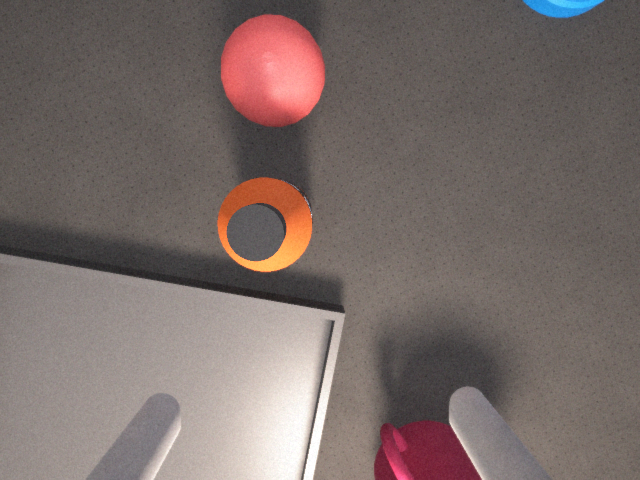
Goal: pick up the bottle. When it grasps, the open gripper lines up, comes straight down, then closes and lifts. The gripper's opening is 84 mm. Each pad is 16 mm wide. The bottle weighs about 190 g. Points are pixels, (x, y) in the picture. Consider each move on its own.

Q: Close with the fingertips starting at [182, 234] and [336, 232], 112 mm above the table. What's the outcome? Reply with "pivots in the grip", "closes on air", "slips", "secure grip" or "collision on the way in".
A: secure grip

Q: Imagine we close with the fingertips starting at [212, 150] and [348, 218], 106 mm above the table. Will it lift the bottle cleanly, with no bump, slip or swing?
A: No.

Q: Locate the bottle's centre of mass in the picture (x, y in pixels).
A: [271, 219]

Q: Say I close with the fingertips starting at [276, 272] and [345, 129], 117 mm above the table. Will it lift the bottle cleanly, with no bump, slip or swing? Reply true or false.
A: false

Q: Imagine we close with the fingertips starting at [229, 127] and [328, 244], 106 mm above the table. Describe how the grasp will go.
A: It slips out as the fingers close.

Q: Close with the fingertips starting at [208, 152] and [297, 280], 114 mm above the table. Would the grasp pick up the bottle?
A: Yes

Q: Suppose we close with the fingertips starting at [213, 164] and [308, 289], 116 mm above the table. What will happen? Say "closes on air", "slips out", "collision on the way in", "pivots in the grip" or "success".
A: success

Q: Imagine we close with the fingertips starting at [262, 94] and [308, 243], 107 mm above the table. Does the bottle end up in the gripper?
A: No

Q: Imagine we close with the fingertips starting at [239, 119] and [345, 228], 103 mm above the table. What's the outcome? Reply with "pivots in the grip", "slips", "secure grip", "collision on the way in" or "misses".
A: misses

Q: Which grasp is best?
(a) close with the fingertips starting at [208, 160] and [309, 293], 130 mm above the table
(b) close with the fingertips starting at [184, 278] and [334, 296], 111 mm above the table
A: (a)
